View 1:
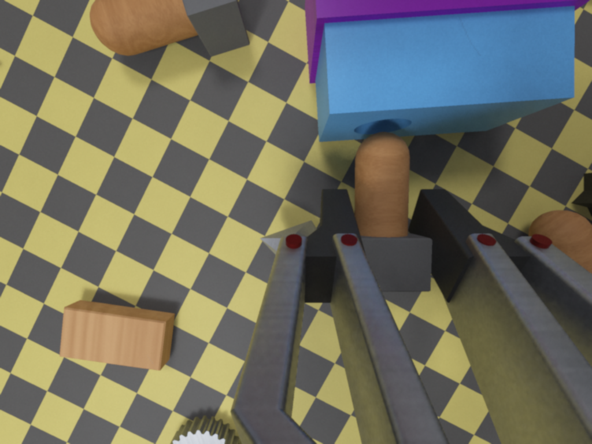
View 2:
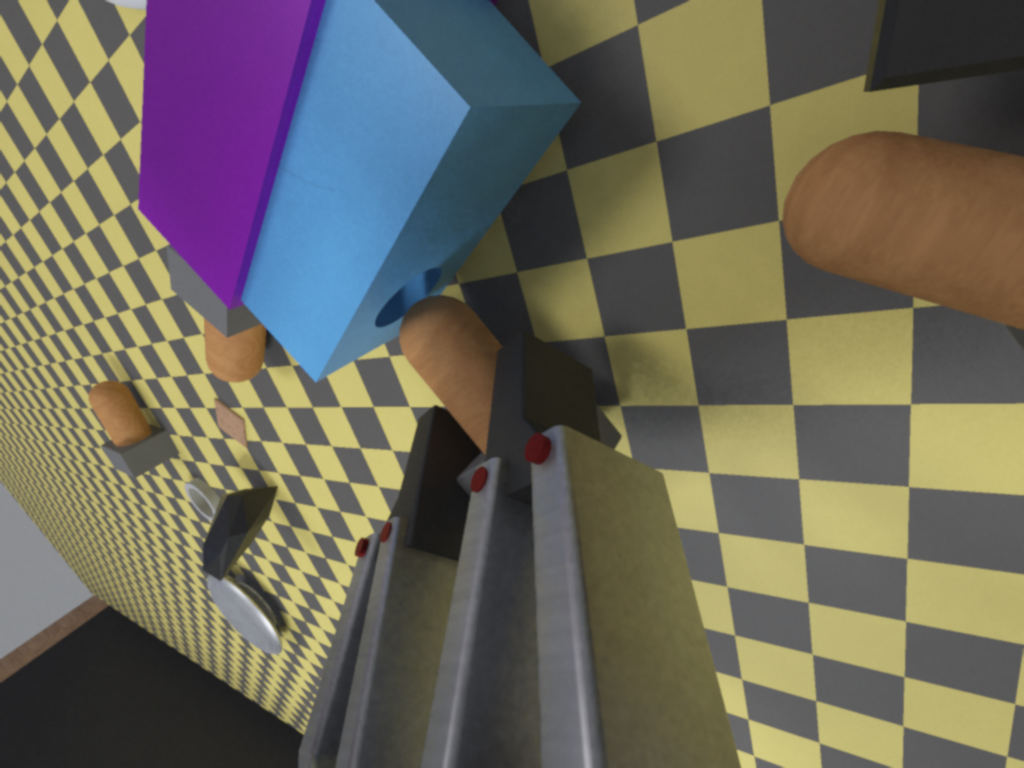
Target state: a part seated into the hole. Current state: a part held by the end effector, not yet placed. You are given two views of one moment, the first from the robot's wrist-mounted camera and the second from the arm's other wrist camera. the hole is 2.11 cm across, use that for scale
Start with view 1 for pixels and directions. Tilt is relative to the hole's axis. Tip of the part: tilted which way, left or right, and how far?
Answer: 3.5° to the right
